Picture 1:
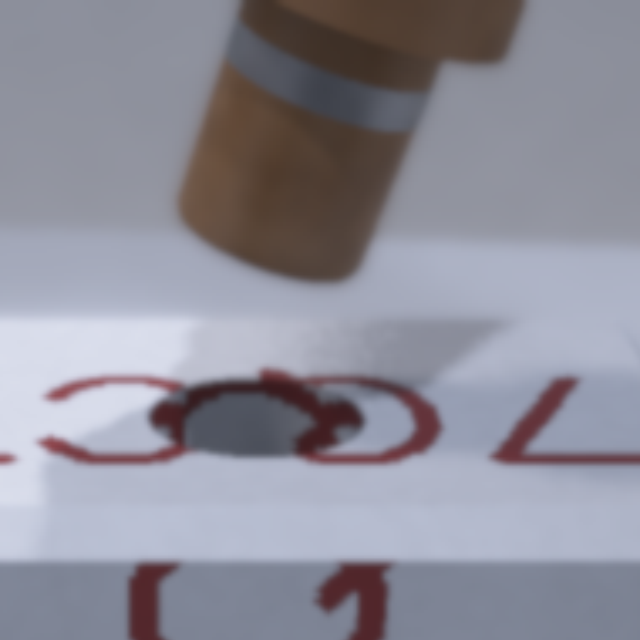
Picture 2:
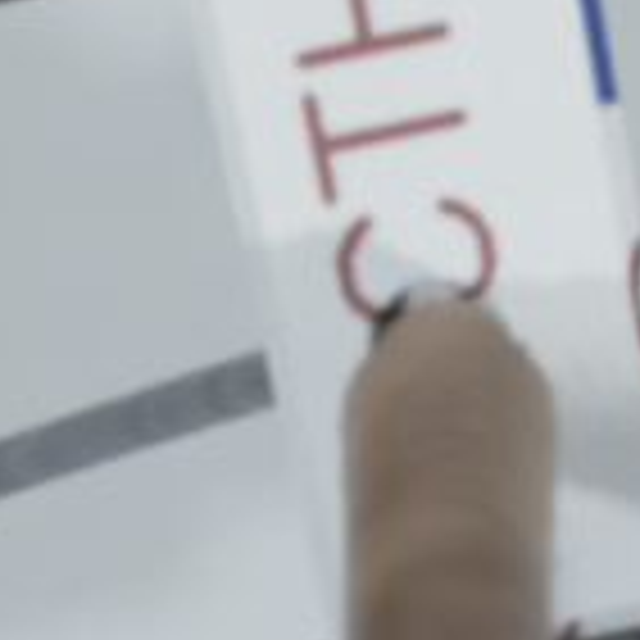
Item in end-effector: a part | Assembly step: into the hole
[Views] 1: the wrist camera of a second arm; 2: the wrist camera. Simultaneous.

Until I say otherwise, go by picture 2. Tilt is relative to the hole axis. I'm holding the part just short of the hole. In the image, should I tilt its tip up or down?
Down

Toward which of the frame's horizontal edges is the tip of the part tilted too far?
Toward the top edge
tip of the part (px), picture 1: (267, 239)
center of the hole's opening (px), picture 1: (256, 414)
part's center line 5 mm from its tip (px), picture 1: (323, 84)
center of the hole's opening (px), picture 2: (440, 354)
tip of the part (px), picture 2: (448, 361)
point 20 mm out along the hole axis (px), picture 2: (440, 373)
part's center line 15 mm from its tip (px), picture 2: (448, 492)
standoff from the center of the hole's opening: 6 mm
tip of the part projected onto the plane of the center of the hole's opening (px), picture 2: (448, 356)
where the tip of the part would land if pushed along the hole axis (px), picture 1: (261, 410)

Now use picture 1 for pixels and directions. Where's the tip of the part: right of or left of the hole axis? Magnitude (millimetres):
0 mm
